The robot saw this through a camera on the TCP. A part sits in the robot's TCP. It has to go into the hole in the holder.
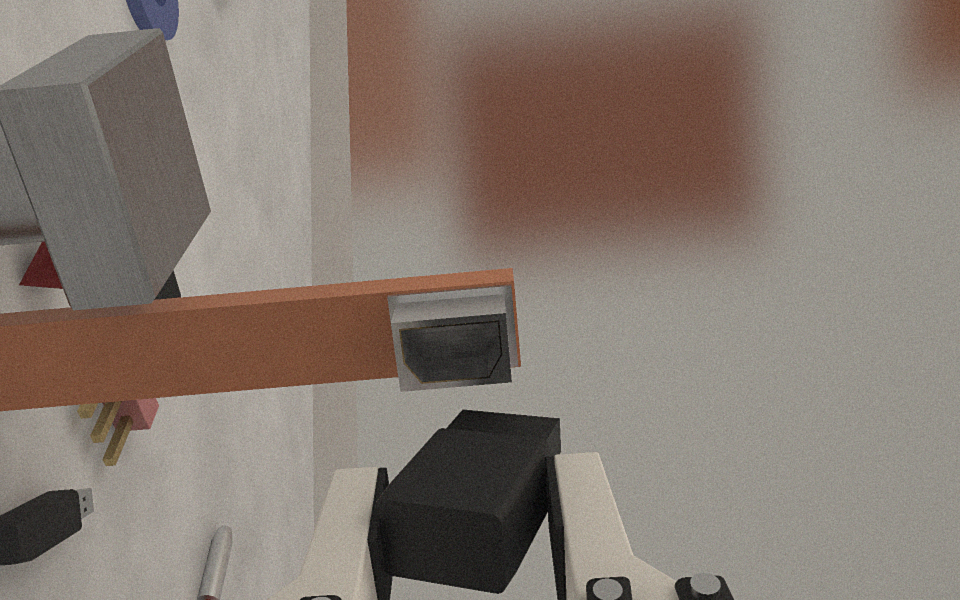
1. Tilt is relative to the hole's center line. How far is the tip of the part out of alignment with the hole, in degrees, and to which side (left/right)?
20 degrees, right

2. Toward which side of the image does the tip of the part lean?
Right

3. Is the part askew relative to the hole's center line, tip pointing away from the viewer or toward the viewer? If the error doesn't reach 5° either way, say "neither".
neither

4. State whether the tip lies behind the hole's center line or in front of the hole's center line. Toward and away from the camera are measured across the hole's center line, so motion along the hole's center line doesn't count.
behind

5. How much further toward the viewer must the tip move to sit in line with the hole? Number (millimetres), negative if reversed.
13

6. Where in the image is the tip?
(512, 440)

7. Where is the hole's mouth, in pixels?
(452, 353)

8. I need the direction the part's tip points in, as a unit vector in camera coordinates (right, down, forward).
[0.34, -0.29, 0.89]

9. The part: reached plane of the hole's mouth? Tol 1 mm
no

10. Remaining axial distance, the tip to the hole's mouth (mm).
19 mm

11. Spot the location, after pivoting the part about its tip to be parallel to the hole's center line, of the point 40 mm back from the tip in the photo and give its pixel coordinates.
(520, 551)

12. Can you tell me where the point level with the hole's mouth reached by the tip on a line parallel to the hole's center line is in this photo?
(509, 401)
